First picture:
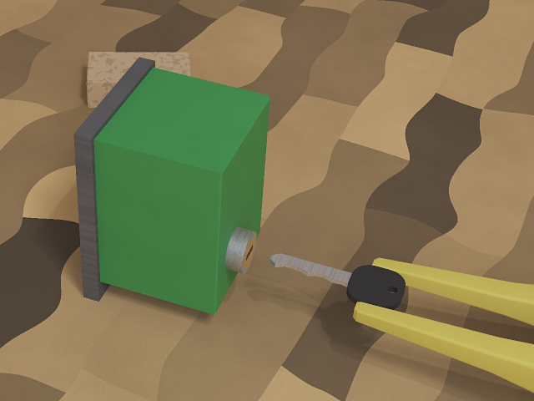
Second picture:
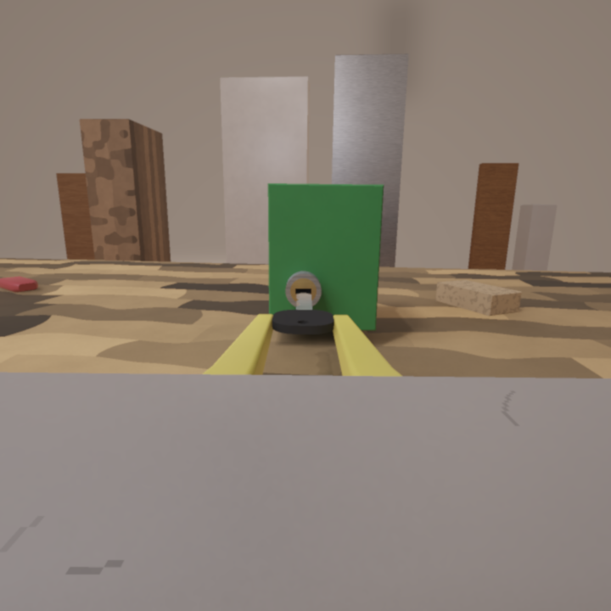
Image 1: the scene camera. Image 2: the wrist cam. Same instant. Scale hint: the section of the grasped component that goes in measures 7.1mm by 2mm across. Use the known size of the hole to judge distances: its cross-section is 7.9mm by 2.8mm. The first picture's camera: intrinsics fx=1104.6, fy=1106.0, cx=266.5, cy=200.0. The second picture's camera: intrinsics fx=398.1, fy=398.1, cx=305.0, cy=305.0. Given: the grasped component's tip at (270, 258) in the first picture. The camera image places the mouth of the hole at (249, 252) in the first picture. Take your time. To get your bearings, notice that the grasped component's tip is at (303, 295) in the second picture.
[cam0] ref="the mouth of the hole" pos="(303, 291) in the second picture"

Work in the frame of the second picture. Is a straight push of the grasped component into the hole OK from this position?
Yes. It's lined up and straight, so push it straight in.
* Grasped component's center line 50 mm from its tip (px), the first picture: (388, 291)
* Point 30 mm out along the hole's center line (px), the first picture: (318, 271)
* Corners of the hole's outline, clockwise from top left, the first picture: (252, 244), (252, 249), (246, 261), (246, 256)
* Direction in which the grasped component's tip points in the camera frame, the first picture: [-0.94, -0.25, 0.22]
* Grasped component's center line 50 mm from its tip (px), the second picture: (303, 325)
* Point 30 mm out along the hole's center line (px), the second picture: (303, 305)
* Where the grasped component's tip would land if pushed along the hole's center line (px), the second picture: (303, 291)
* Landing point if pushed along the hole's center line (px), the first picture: (249, 252)
